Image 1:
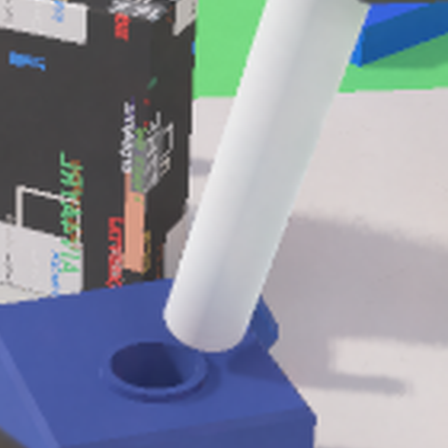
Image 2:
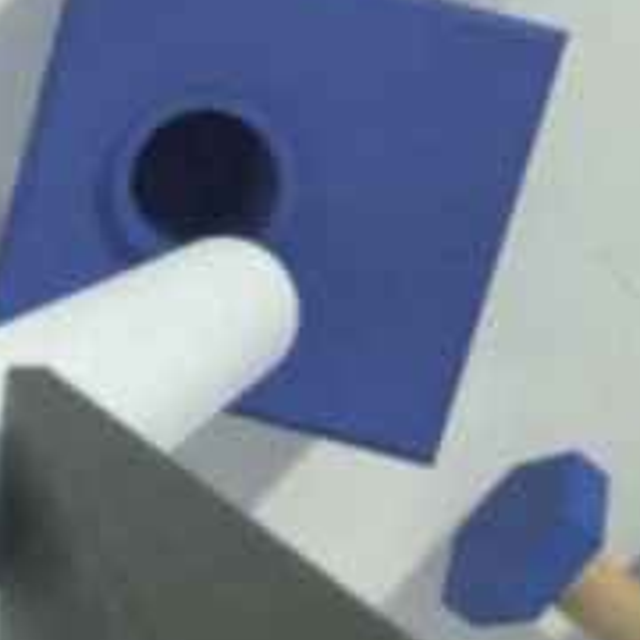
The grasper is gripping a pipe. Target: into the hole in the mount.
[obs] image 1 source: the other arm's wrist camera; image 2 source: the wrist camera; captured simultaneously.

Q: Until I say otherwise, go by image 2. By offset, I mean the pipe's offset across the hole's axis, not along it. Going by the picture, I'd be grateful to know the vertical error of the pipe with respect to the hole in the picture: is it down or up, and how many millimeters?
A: Down, 9.9 mm

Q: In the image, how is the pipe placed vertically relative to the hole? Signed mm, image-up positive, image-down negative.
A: -9.9 mm

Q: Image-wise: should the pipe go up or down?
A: Up

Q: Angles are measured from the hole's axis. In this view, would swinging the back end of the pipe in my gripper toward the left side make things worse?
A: Yes

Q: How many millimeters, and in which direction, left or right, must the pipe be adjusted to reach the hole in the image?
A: 1.4 mm, left
